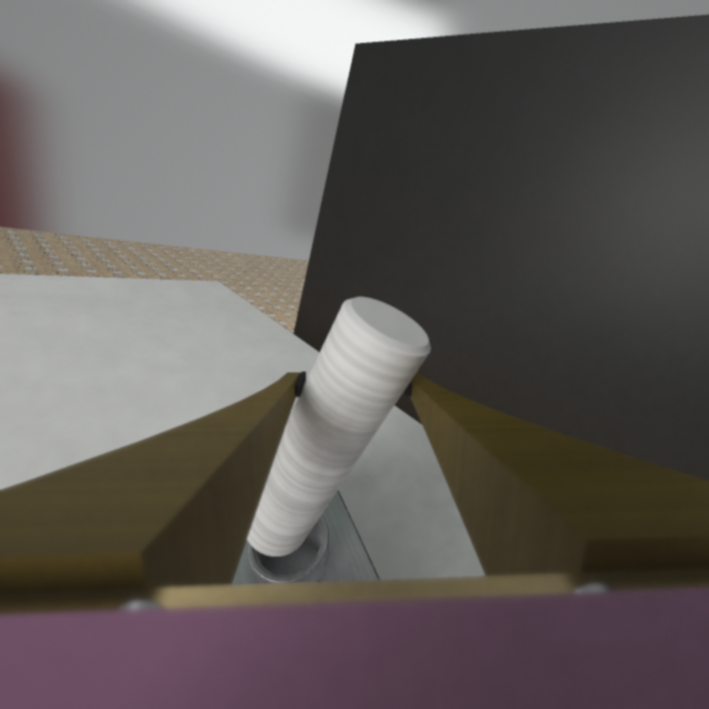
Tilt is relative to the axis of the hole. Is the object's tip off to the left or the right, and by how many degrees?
The left, 21°

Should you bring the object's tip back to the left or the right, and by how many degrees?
The right, 21°

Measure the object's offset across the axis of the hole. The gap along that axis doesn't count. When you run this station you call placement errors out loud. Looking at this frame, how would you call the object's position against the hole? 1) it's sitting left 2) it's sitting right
1

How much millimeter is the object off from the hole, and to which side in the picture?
5.7 mm to the left

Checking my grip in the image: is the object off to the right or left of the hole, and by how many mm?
Left, 5.7 mm
